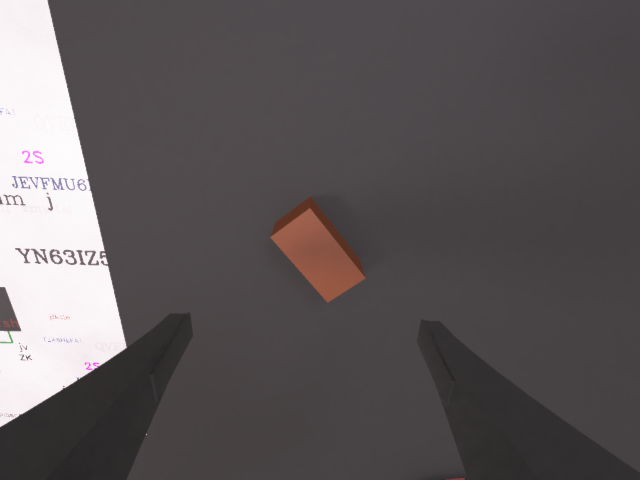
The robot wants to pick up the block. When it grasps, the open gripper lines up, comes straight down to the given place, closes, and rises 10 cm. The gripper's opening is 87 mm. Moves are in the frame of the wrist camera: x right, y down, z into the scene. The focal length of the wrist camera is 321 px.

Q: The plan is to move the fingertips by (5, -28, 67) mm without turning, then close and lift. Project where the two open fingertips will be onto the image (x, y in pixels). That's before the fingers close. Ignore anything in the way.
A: (245, 246) and (392, 252)

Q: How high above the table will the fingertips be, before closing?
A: 9 mm

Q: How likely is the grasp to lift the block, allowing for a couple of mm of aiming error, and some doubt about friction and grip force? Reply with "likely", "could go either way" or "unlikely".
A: likely
